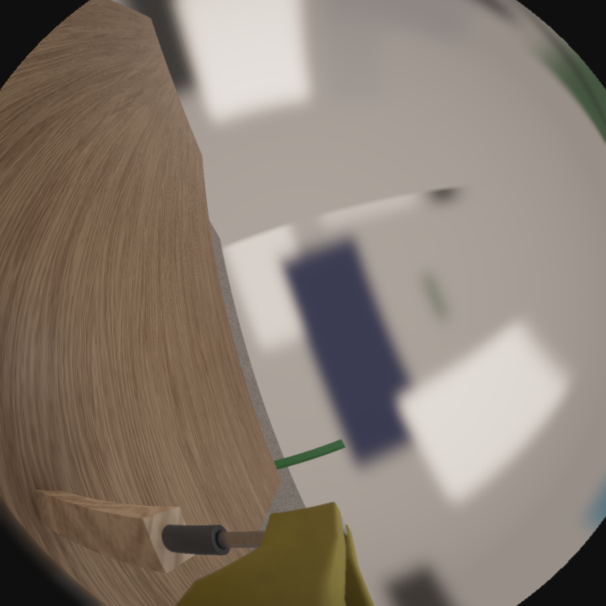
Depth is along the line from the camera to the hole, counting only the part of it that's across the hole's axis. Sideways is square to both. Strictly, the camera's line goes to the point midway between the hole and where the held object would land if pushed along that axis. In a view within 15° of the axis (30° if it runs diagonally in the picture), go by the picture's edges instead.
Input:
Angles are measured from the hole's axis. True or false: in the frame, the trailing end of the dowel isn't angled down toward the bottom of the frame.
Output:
False
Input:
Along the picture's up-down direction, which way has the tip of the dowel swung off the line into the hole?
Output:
Upward
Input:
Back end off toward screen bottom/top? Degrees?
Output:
Toward screen bottom, 4°
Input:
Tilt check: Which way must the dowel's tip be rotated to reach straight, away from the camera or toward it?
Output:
The tip must be rotated 3° toward the camera.
